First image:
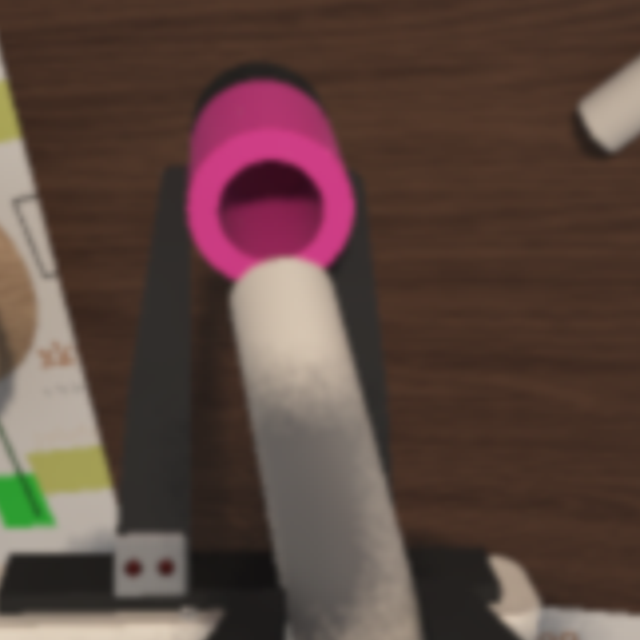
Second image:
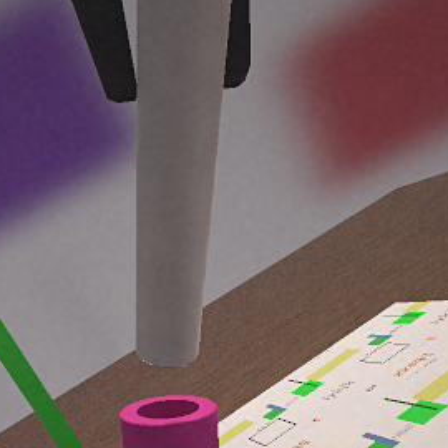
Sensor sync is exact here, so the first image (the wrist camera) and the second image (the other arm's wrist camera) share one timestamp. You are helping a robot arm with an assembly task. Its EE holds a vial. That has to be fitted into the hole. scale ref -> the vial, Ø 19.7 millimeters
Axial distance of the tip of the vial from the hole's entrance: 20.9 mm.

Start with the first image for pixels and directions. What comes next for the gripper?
Swing the vial's back end 3.4° left and 20.2° to the near side, pivoting on its tip. Shift the vial 9.3 mm to the near side. Then slide it straight in.
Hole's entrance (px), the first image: (271, 211)
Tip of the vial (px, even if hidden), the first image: (281, 294)
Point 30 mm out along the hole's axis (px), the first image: (279, 267)
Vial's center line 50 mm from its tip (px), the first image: (328, 502)
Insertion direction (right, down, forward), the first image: [-0.12, -0.46, 0.88]
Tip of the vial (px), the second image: (166, 353)
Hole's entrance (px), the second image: (167, 408)
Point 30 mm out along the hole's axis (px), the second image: (160, 321)
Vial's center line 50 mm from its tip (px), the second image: (175, 179)
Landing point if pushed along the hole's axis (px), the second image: (172, 416)
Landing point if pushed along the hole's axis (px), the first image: (275, 253)
